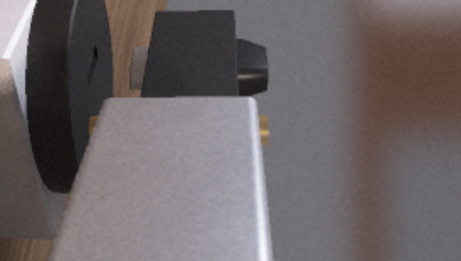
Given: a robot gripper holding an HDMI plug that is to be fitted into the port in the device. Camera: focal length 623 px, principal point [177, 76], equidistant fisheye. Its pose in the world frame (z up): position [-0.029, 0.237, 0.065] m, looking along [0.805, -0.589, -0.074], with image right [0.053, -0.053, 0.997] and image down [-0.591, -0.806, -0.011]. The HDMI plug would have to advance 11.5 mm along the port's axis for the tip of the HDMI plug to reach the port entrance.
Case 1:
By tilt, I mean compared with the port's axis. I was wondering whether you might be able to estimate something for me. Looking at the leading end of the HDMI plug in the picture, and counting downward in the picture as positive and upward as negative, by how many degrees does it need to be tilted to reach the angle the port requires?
+2°

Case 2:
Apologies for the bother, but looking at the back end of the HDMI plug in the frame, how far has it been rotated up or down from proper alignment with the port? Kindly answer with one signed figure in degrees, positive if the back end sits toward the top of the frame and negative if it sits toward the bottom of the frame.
-2°

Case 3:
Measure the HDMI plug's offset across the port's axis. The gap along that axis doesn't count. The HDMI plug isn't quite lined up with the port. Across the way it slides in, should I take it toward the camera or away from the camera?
away

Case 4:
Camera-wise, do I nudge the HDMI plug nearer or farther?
farther
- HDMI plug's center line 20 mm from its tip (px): [213, 67]

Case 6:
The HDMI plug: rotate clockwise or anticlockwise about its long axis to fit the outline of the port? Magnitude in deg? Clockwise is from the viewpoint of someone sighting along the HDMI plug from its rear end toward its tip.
0°

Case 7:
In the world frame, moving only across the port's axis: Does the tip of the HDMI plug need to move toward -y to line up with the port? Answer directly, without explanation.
yes
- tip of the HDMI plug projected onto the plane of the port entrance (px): [87, 66]

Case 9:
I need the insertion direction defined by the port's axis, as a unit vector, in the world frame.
[0.00, 0.00, -1.00]
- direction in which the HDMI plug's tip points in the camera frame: [-1.00, -0.02, 0.05]
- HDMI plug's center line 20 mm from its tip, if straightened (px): [213, 64]
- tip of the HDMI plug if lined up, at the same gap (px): [136, 63]
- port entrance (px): [92, 63]
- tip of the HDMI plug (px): [132, 65]
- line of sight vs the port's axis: 78°

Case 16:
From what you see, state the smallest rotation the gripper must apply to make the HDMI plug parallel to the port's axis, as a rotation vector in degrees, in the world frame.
[-2, 0, 0]
